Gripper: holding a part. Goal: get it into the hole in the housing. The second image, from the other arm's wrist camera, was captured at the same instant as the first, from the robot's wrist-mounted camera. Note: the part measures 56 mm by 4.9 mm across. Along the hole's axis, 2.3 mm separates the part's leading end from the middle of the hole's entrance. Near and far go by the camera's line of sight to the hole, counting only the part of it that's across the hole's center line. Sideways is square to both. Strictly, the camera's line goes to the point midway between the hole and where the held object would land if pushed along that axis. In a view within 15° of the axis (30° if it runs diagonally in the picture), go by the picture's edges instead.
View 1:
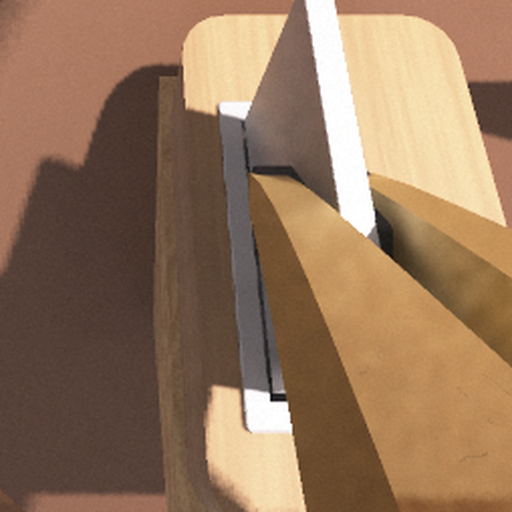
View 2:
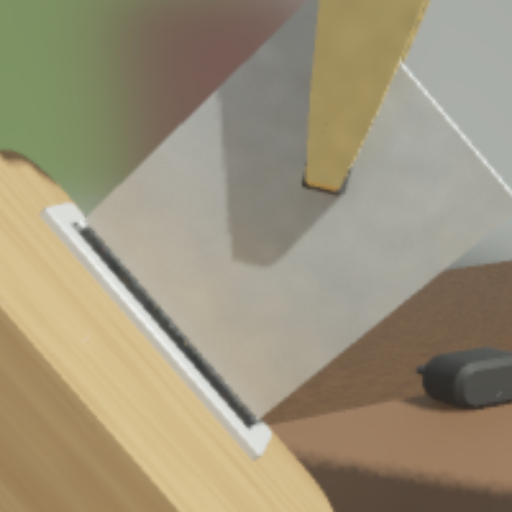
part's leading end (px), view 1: (268, 243)
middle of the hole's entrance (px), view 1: (270, 247)
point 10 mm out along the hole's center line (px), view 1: (278, 237)
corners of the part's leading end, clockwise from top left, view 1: (244, 119), (264, 119), (297, 393), (273, 393)
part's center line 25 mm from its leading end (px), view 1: (290, 215)
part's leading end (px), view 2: (173, 318)
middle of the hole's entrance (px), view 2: (164, 324)
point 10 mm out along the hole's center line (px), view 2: (198, 294)
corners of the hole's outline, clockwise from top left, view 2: (70, 223), (80, 221), (254, 422), (249, 430)
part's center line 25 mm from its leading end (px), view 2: (261, 240)
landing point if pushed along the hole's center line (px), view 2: (165, 325)
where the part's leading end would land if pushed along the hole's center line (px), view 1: (266, 246)
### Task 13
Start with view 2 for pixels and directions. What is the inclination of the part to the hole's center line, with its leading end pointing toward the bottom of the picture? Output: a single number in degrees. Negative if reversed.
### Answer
0.0
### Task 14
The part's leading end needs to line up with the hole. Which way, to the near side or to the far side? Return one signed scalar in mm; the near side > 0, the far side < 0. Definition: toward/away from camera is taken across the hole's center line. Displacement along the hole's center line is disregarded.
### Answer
0.6
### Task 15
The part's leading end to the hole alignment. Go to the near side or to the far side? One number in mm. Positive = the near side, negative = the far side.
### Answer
0.6
